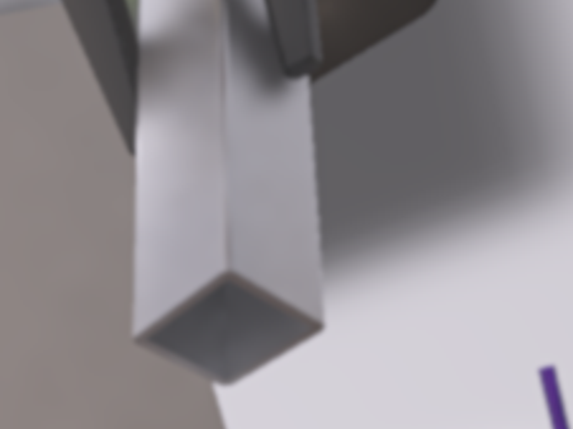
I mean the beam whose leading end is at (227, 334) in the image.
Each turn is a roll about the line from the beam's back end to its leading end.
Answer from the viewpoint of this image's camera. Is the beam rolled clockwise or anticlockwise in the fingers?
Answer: Anticlockwise
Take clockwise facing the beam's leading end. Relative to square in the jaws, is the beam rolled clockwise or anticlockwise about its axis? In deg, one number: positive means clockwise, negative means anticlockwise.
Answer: -18
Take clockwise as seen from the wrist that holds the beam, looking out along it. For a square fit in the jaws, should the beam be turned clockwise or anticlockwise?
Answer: Anticlockwise
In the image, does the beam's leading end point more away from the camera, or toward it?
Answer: Toward
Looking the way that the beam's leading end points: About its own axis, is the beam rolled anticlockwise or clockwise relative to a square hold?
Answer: Clockwise
